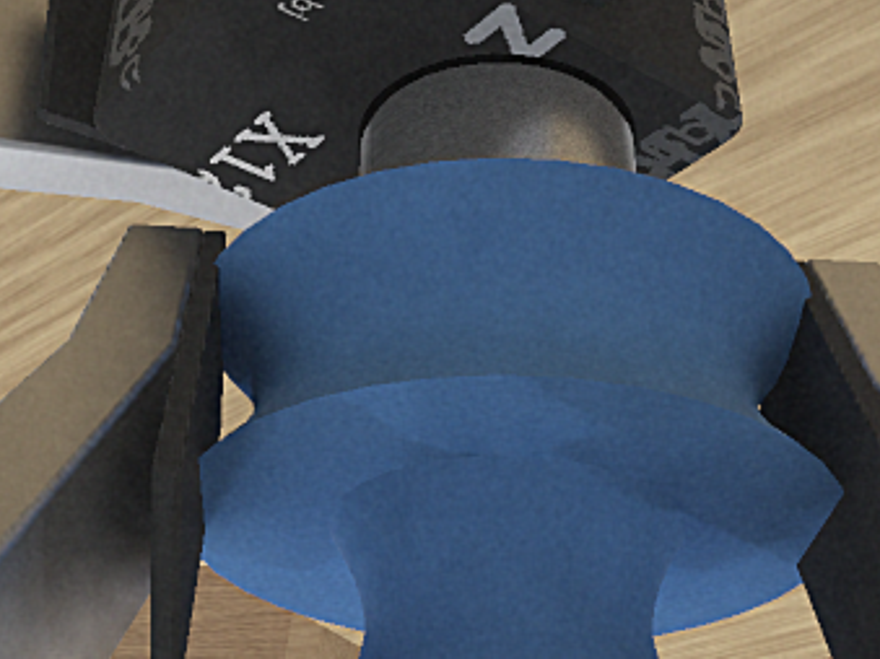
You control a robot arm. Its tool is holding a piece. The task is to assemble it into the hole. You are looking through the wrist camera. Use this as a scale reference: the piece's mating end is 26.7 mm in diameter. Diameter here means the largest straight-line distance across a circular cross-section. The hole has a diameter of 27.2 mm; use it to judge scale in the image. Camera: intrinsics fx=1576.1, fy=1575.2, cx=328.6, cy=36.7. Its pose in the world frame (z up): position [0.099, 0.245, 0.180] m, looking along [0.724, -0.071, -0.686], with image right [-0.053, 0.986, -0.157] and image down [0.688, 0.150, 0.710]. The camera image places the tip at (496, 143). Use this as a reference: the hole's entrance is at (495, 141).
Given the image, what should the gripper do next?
It's lined up and straight, so push it straight in.
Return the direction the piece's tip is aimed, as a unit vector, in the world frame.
[-0.07, -0.11, -0.99]
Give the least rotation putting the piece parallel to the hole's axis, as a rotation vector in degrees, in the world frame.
[0, 0, 0]
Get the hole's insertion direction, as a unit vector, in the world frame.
[-0.06, -0.12, -0.99]
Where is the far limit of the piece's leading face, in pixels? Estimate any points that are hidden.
(498, 214)
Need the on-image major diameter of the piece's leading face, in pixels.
257 px
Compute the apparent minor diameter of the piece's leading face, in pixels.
151 px
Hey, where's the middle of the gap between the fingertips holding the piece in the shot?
(495, 343)
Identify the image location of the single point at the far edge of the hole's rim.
(498, 217)
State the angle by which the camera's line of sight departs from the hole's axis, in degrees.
54 deg
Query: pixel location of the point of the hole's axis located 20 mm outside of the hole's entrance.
(500, 319)
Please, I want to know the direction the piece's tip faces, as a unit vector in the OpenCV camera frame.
[0.05, -0.77, 0.64]
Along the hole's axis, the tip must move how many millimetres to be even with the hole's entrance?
0.2 mm
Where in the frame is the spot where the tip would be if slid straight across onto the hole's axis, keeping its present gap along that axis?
(496, 142)
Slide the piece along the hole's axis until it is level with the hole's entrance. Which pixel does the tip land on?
(496, 141)
